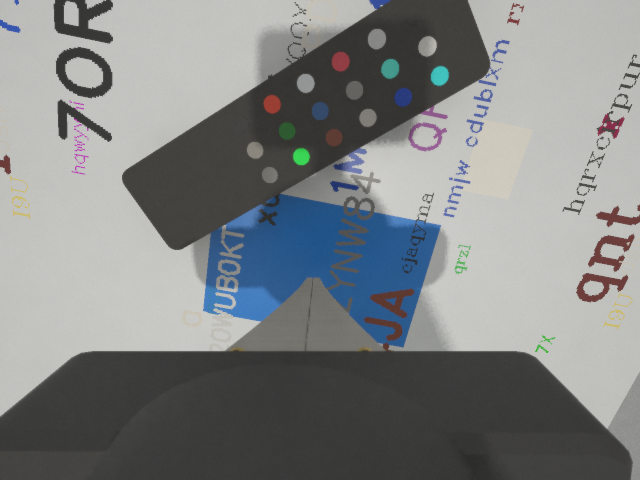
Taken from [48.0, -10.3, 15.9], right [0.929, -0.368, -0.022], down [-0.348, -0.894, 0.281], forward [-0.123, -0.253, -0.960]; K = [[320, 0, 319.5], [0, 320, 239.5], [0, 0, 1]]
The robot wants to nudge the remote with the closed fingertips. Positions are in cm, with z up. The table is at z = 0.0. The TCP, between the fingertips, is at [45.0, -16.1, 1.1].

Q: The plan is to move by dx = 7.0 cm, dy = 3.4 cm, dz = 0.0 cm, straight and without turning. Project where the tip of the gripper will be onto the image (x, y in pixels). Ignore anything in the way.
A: [430, 164]

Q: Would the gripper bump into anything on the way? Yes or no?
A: No
